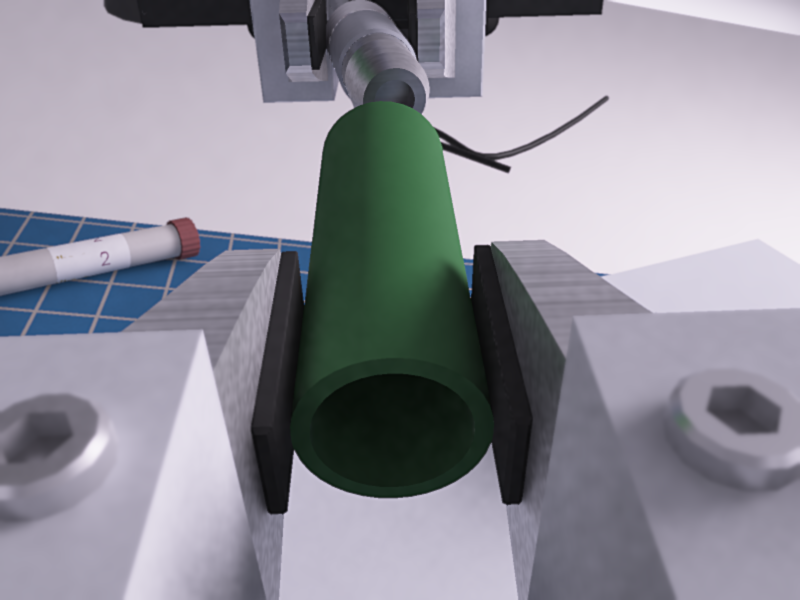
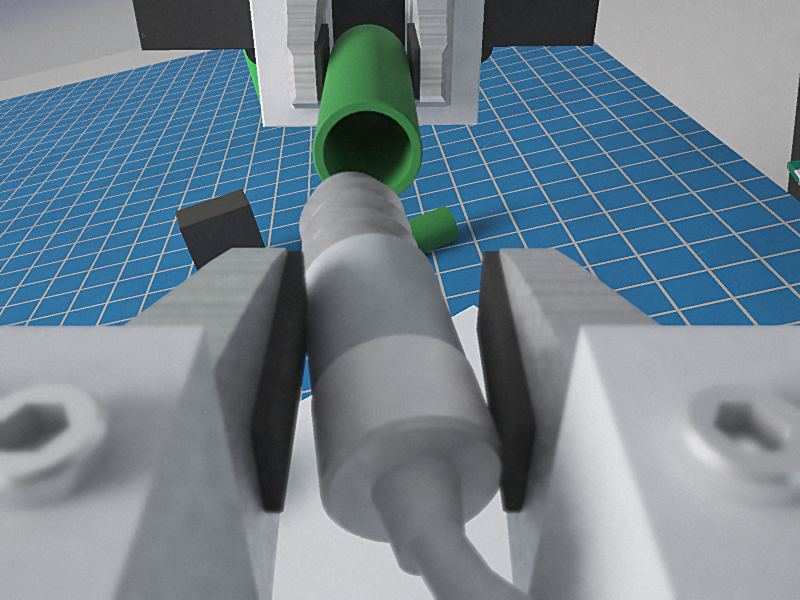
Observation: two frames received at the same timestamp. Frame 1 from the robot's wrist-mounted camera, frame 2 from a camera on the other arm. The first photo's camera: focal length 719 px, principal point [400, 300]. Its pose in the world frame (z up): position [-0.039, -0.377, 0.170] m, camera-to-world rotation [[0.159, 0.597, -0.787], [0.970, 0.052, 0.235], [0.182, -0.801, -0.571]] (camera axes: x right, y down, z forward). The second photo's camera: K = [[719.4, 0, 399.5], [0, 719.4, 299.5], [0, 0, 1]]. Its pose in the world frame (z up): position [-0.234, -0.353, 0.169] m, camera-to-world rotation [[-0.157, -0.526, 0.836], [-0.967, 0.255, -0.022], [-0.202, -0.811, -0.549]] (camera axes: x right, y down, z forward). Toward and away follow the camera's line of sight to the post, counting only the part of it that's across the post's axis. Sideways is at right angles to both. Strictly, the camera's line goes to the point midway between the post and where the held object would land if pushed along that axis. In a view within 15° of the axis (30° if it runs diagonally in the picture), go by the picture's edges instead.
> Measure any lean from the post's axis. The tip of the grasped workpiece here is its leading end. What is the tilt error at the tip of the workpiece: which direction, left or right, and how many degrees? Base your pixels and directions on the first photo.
Right, 9.0°
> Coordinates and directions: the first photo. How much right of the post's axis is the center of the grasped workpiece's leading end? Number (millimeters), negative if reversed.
-5.4
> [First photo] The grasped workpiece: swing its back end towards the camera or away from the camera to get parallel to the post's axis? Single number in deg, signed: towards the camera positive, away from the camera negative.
0.8
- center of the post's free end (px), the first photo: [394, 100]
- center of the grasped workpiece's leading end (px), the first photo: [382, 158]
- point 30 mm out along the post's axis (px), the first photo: [434, 171]
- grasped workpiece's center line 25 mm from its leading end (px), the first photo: [386, 257]
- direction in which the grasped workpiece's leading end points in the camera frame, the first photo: [-0.04, -0.60, 0.80]
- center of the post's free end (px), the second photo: [349, 208]
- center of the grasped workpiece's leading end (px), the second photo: [367, 154]
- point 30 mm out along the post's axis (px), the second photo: [327, 117]
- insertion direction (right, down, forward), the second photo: [0.17, 0.59, -0.79]
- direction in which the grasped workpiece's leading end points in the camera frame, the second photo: [0.03, 0.54, -0.84]
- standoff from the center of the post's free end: 19.3 mm
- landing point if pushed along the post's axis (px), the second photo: [388, 218]
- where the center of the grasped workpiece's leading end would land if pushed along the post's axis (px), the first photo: [364, 114]
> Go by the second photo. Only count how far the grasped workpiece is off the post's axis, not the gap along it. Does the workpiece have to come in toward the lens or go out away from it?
in
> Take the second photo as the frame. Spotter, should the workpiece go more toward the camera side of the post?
Yes
